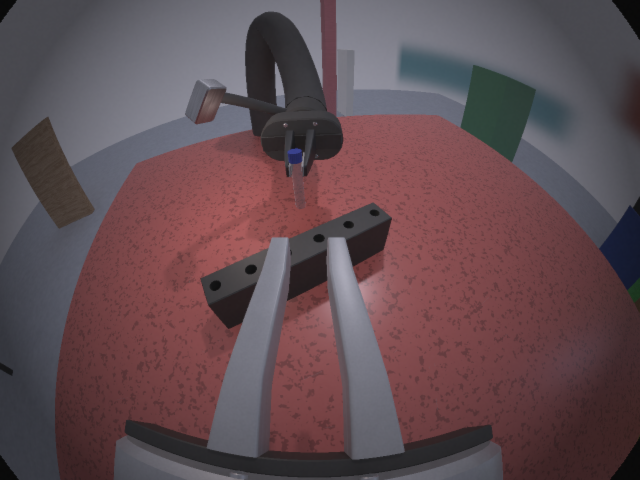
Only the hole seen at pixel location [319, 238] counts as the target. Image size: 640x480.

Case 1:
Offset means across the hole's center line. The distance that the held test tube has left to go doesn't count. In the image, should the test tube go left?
No

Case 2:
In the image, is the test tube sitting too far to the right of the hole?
No

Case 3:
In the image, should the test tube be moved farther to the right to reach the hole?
Yes

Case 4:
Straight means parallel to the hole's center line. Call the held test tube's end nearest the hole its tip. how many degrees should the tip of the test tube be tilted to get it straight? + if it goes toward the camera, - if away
-3°

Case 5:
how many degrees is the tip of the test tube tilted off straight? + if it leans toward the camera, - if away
+3°

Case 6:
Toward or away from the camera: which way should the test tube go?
Toward the camera

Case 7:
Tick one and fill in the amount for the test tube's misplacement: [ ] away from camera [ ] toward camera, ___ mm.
Away from camera, 40.8 mm
